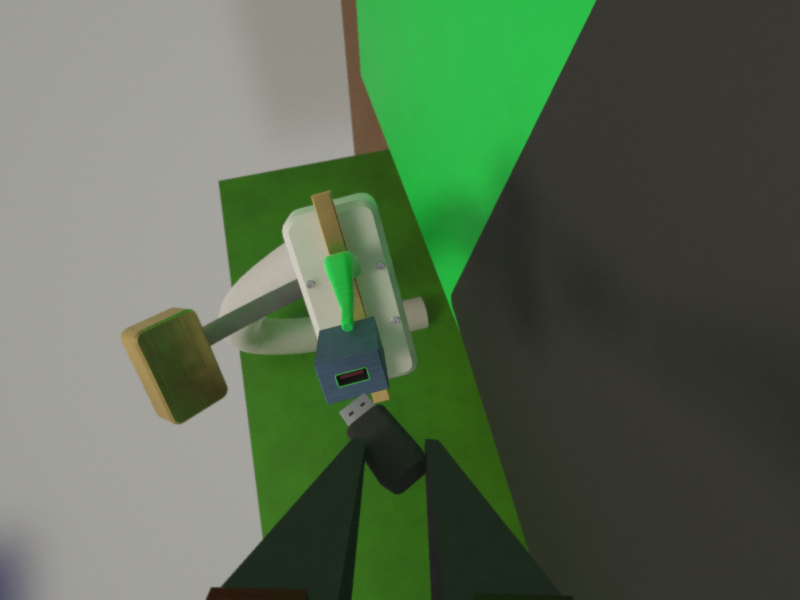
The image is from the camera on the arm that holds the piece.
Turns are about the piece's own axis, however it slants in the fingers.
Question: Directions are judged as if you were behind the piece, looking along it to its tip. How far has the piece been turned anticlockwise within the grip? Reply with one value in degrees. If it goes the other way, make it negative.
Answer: 32

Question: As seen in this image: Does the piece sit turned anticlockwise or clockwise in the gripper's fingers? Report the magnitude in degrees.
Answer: 32° anticlockwise

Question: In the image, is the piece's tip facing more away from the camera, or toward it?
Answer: away
